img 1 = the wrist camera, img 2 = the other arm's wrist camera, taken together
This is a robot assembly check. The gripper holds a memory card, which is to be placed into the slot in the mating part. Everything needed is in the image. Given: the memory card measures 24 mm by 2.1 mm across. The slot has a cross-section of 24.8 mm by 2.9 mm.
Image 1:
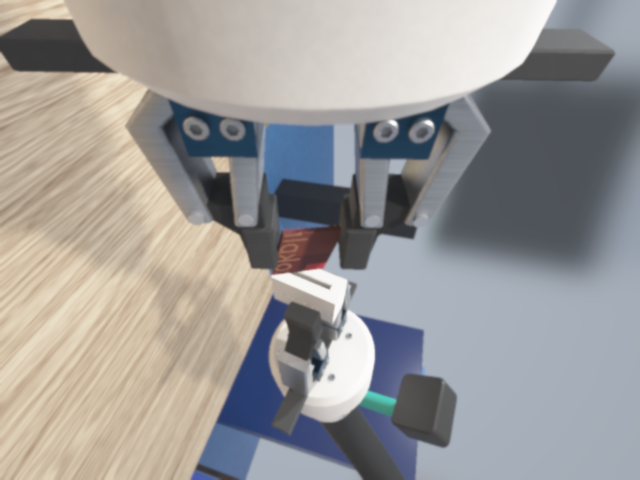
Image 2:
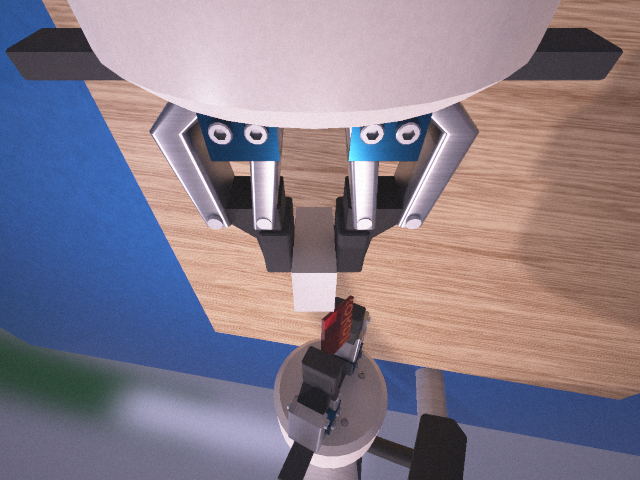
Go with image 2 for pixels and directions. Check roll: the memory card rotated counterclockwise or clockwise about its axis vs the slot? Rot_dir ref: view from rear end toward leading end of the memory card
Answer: counterclockwise

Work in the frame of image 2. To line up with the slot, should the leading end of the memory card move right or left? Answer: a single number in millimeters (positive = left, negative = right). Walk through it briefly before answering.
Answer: Leading end at [338, 307], slot at [314, 275]
Gap along the axis ≈ 24.5 mm
Pushed straight in, it lands at [341, 275]
Its miss has a component of 27.3 px right
Scale that way ≈ 2.24 px/mm
Offset = 27.3 / 2.24 = 12.2 mm
Final answer: 12.2

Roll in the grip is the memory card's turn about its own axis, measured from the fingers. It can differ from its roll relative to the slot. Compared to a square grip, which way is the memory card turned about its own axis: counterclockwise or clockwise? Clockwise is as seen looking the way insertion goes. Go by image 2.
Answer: counterclockwise

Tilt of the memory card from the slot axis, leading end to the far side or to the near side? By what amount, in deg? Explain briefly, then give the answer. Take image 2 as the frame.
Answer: Leading end at [338, 307]
30 mm back along its center line: [335, 347]
If it were straight, that would be at [335, 336]
The difference has a component of 11.4 px to the near side
At about 1.63 px/mm, that's 11.4 / 1.63 = 7.0 mm
Its rear end leans asin(7.0 / 30) = 13° that way, so its leading end points to the far side
Final answer: 13 deg to the far side

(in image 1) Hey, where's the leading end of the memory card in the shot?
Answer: [298, 270]

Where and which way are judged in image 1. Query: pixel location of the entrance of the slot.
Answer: [309, 278]

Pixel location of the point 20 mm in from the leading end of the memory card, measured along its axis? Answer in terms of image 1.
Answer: [307, 246]

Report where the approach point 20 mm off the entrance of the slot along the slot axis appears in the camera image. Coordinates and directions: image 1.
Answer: [309, 256]

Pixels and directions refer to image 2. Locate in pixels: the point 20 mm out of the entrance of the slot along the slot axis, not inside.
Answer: [314, 301]

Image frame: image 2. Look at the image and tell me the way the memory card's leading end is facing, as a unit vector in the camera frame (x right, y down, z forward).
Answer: [0.01, -0.85, -0.53]

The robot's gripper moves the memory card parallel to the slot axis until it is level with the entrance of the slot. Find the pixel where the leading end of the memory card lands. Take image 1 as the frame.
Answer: [299, 296]

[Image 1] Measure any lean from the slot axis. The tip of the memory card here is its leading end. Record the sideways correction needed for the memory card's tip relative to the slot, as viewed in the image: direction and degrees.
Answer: Right, 12°

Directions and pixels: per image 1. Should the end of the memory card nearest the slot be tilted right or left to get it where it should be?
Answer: right
